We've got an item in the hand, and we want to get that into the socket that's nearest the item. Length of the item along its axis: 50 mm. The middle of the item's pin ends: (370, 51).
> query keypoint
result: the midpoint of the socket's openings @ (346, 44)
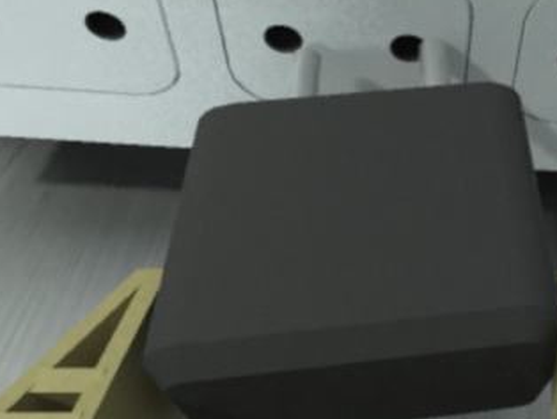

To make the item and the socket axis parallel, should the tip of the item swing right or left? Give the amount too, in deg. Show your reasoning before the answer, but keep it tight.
Tip at (370, 51)
30 mm back along its center line: (369, 225)
If it were straight, that would be at (338, 222)
The difference has a component of 30.3 px right
At about 8.4 px/mm, that's 30.3 / 8.4 = 3.6 mm
Its back end leans asin(3.6 / 30) = 7° that way, so its tip points left
Answer: 7° right

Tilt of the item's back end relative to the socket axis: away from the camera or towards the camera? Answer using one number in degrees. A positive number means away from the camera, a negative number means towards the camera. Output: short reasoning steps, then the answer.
If it were straight, the item would be seen about 44° from end-on
It's seen about 45° from end-on
Its back end leans 45 - 44 = 1° away from the camera, so its tip points towards the camera
Answer: 1

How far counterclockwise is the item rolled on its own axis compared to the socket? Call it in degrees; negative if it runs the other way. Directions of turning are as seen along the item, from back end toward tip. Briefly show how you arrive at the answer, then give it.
Across its tip, its midline runs from (292, 57) to (447, 44)
Matched to the socket, that would run from (291, 51) to (447, 50)
So it's rolled about 6° counterclockwise
Answer: 6

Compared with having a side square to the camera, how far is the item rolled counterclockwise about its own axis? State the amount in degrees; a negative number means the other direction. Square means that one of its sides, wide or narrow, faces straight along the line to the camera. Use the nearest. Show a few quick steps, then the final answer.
Across its tip, its midline runs from (292, 57) to (447, 44)
Square to the camera, that would run from (291, 50) to (446, 51)
So it's rolled about 7° counterclockwise
Answer: 7

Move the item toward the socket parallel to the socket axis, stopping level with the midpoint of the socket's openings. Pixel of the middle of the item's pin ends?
(371, 44)
